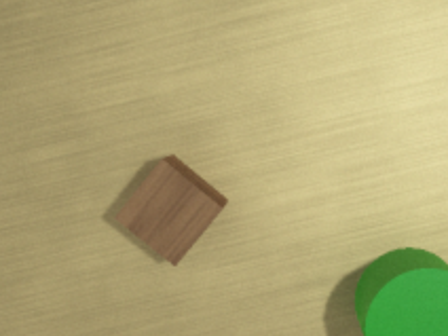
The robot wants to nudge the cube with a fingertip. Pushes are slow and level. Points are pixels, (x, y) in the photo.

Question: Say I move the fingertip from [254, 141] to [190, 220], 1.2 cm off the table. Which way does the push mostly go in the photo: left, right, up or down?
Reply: down

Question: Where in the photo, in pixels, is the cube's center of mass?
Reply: [174, 208]

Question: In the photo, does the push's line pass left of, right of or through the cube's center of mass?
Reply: Right of it

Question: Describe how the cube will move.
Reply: It slides, and turns clockwise by about 35° (seen from above).
